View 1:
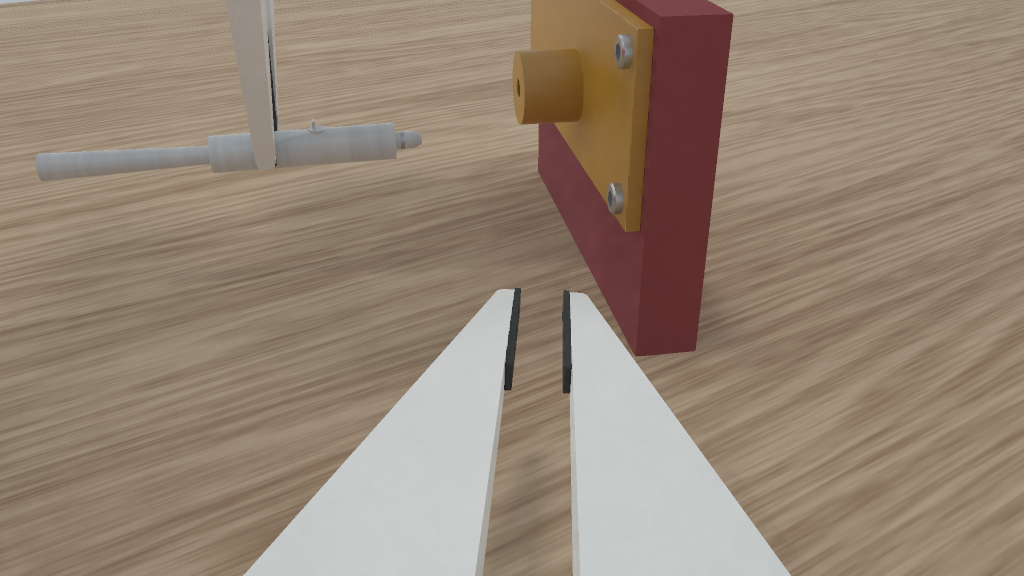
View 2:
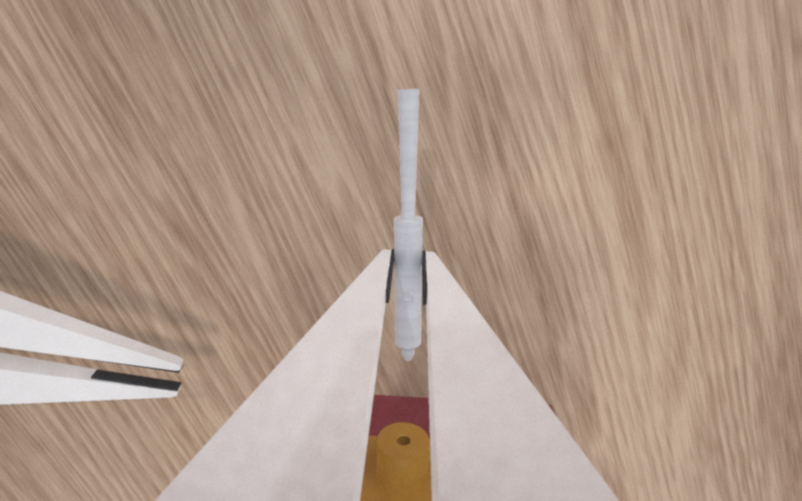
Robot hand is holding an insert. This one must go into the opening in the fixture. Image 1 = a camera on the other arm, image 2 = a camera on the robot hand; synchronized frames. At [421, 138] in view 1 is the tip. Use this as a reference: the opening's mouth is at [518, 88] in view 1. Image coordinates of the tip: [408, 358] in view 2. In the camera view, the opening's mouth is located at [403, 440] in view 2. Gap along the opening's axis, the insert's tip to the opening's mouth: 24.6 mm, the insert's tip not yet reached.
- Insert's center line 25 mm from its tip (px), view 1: [319, 146]
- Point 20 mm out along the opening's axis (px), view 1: [437, 91]
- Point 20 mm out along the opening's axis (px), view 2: [406, 391]
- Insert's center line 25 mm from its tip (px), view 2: [408, 293]
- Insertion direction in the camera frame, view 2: [-0.04, 0.94, 0.33]
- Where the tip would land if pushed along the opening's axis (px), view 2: [404, 417]
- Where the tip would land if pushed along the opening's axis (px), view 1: [518, 133]
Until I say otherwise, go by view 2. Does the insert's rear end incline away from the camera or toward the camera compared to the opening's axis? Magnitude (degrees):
0°
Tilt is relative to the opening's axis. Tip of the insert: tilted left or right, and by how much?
Right by 3°
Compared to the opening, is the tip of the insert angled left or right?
Right.
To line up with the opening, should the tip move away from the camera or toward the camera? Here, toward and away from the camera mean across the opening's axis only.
Toward
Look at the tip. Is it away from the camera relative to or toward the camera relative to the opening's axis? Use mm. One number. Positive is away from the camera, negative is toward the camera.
11.8
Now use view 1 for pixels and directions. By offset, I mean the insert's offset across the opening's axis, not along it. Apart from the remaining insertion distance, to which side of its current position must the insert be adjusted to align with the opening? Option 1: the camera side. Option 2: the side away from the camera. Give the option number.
1
